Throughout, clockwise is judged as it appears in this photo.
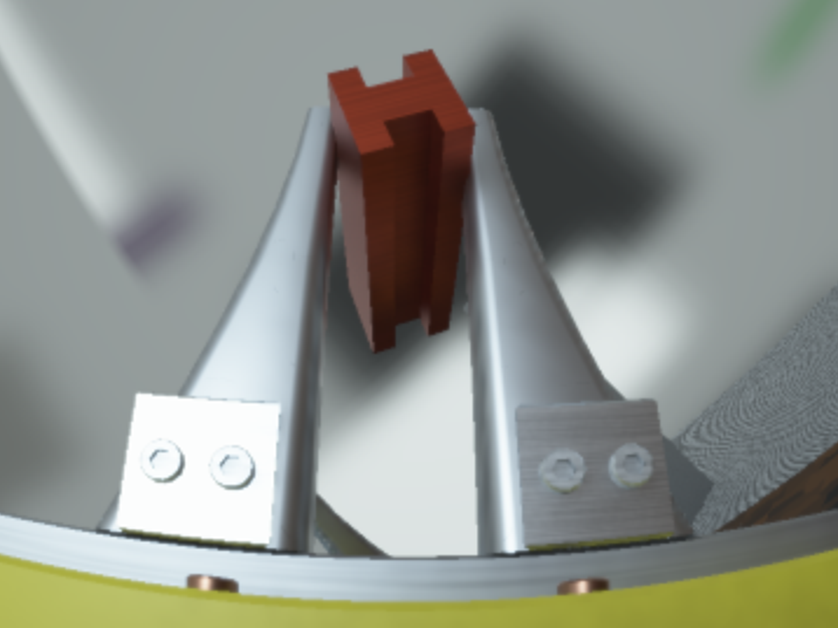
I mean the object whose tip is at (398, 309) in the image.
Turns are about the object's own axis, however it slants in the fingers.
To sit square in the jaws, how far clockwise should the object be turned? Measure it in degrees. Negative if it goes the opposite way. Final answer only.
20
